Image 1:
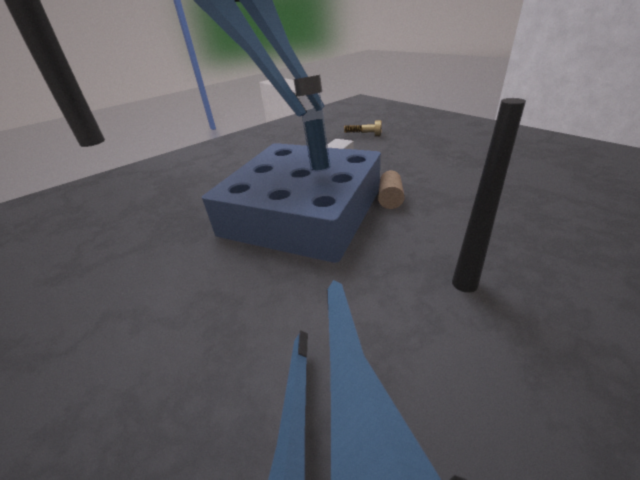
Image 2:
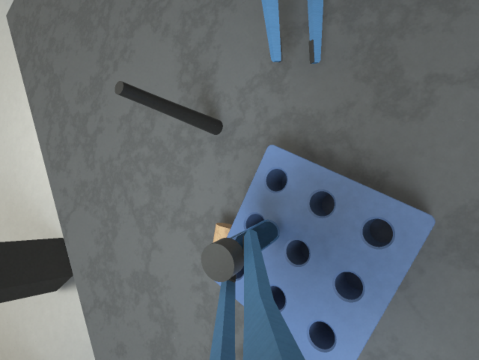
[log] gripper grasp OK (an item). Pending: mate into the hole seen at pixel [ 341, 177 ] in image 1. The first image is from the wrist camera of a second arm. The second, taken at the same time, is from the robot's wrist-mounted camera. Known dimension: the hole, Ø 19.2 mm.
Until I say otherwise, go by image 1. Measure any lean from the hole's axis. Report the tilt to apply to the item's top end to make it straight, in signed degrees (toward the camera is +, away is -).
+10°
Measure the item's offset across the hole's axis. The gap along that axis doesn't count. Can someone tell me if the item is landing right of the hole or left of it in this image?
It's landing left of it.
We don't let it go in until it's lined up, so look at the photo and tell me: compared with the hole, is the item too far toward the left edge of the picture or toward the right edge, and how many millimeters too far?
Toward the left edge, 18.9 mm
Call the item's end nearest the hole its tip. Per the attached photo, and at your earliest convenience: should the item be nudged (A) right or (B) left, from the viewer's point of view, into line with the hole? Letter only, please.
A
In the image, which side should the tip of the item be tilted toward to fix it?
Left
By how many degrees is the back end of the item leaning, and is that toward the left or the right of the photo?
4°, toward the left.
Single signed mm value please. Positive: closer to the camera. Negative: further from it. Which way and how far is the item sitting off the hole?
-2.1
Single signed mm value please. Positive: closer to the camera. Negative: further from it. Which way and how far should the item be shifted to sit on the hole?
2.1
